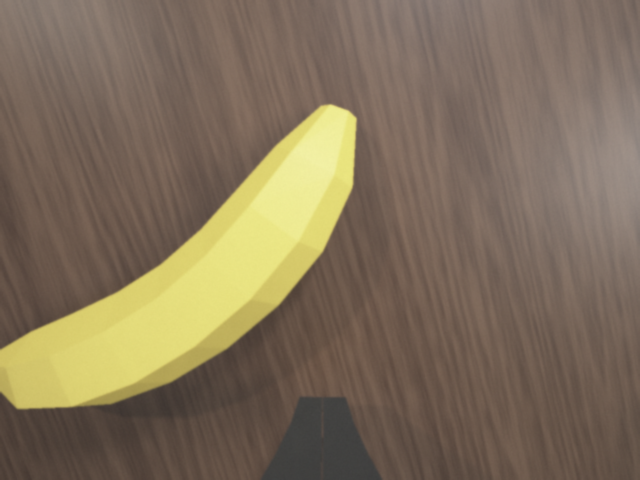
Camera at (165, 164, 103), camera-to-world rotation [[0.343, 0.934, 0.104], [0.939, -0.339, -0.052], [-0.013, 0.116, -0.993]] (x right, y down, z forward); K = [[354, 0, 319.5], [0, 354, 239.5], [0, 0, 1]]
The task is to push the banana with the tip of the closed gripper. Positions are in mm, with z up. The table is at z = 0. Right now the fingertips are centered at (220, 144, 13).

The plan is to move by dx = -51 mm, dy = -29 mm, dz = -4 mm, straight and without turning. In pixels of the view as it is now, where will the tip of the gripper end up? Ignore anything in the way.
(155, 274)

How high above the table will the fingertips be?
9 mm

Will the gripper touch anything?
Yes.
